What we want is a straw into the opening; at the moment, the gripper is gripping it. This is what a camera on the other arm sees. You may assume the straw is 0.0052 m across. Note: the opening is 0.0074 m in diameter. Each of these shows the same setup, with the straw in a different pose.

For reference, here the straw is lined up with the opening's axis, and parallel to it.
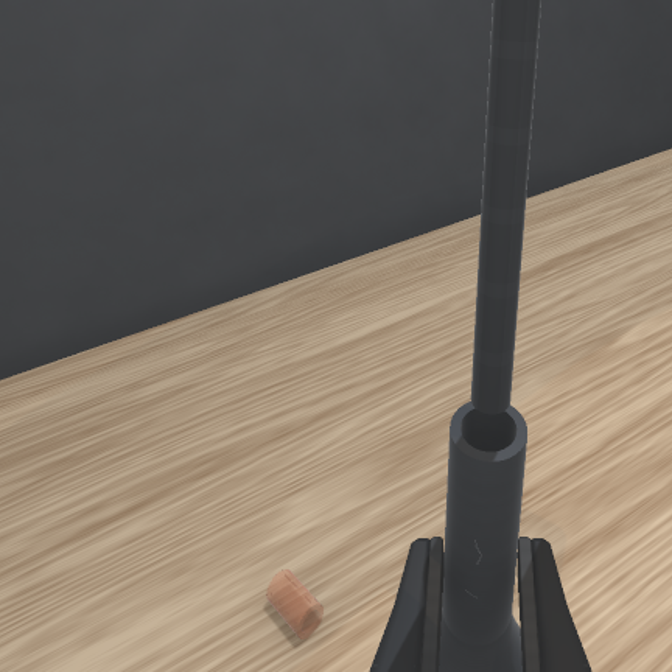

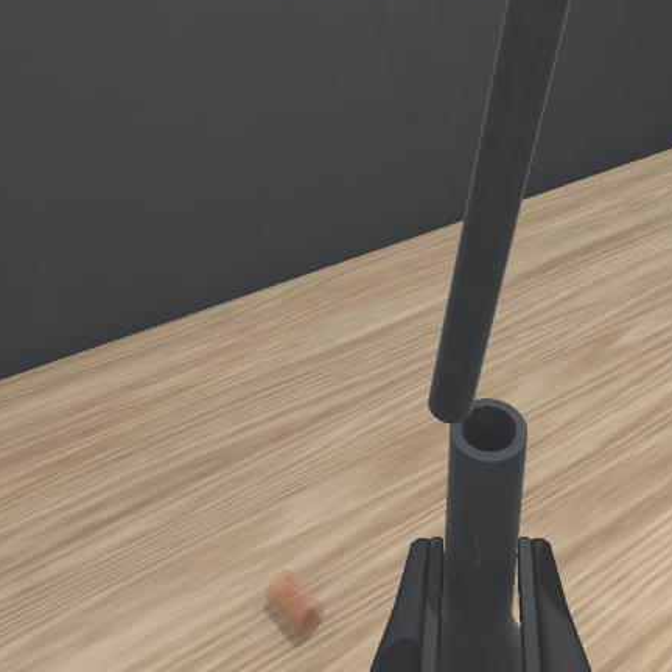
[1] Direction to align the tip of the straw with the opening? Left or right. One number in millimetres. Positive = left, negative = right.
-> -4.9
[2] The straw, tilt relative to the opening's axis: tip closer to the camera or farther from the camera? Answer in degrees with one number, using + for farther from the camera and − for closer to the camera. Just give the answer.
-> 7
